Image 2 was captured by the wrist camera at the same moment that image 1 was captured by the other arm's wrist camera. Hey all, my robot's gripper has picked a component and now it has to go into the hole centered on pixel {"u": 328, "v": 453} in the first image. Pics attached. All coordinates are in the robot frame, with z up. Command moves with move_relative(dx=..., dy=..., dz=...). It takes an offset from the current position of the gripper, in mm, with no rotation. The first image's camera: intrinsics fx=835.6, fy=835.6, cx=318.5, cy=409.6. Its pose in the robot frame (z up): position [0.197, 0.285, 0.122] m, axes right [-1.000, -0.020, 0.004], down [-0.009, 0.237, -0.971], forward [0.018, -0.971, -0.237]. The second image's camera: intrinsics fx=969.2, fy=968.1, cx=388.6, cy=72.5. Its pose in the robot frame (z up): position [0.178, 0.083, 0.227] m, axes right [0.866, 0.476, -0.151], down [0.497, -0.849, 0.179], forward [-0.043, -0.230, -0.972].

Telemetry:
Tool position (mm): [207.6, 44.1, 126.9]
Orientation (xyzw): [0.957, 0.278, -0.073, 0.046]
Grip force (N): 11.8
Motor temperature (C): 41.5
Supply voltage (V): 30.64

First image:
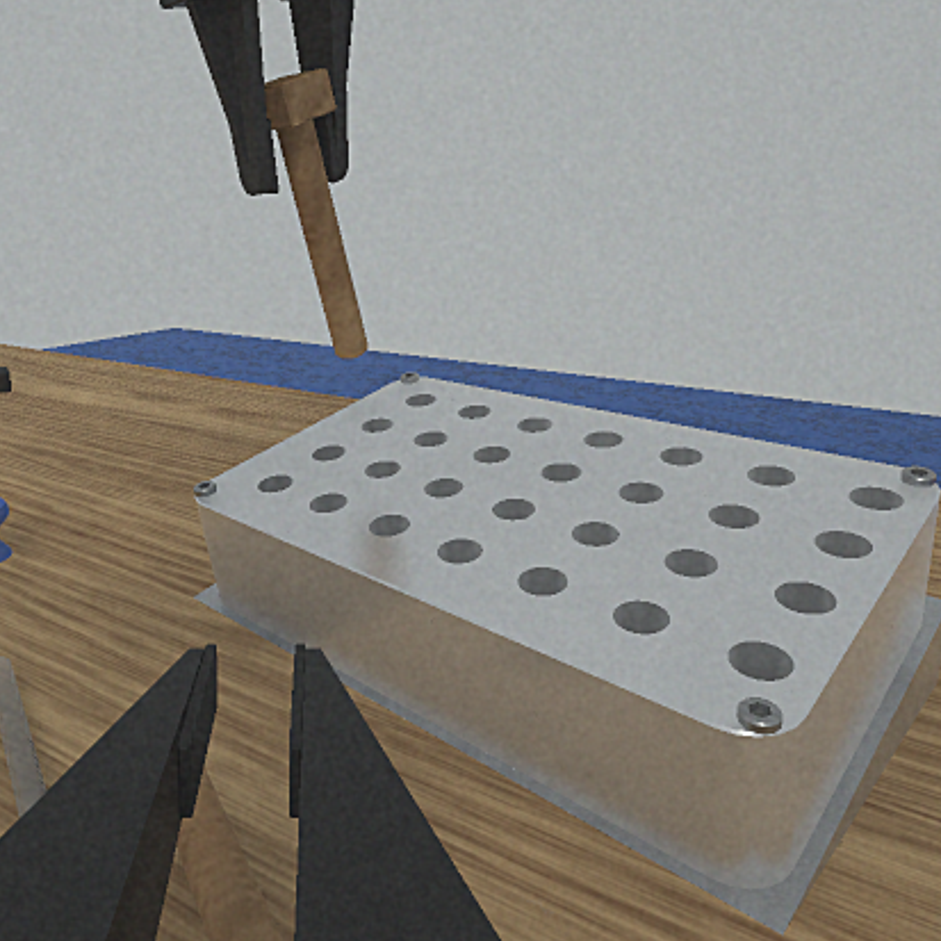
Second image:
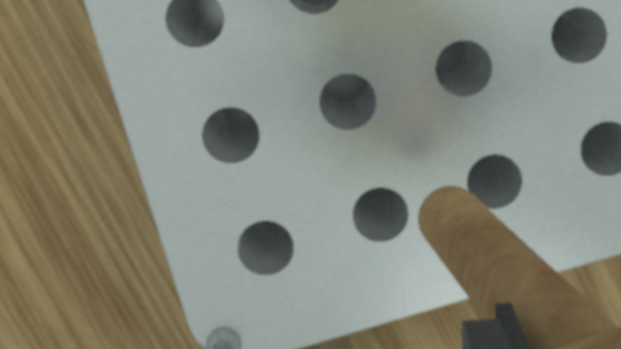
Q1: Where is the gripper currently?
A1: [207.6, 44.1, 126.9]

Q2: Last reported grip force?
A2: 11.8 N

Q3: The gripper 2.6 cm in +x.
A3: move_relative(dx=26.0, dy=0.0, dz=0.0)
